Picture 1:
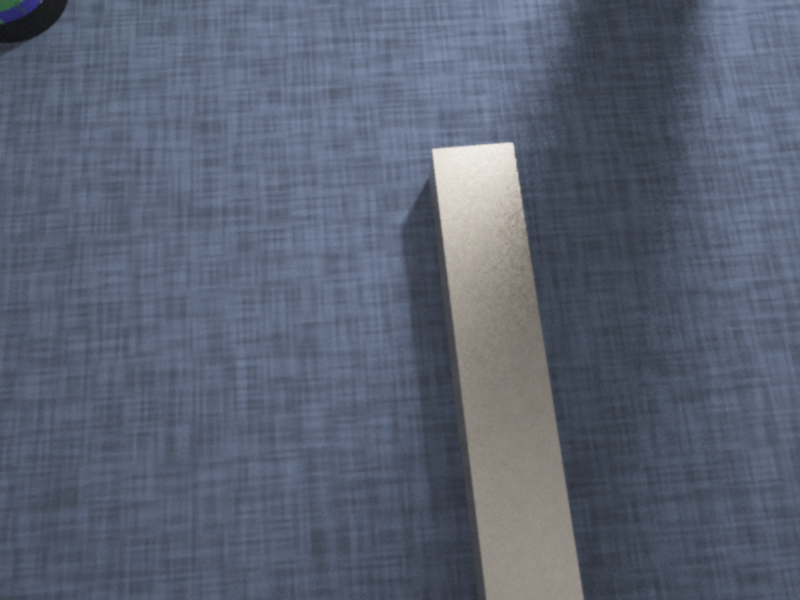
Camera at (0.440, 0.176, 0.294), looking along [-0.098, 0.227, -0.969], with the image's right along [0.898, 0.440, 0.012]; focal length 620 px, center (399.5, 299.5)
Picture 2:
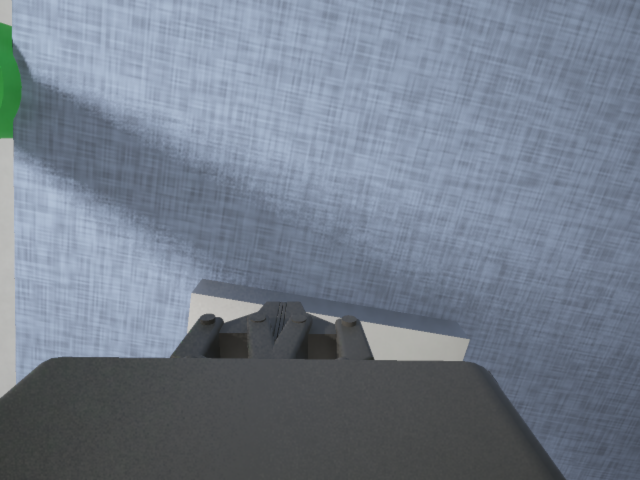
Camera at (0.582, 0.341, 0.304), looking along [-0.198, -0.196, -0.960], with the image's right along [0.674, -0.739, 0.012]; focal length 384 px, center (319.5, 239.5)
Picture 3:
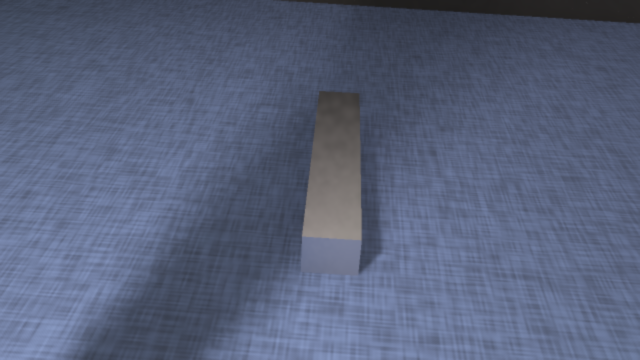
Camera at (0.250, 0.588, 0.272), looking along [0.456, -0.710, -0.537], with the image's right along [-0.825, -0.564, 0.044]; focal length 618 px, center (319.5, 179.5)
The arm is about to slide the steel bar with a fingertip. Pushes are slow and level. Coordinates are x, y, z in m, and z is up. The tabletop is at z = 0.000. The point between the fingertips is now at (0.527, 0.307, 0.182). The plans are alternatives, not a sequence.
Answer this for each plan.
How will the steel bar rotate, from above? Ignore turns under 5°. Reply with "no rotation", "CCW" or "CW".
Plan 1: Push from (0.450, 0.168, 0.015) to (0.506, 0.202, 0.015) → CCW
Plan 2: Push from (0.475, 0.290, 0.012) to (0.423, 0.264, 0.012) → CCW
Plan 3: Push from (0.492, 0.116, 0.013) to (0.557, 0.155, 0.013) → CCW
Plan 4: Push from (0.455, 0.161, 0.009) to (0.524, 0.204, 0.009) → CCW
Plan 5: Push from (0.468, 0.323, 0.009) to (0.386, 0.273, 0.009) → CCW
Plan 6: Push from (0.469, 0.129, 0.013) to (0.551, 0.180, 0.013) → CCW
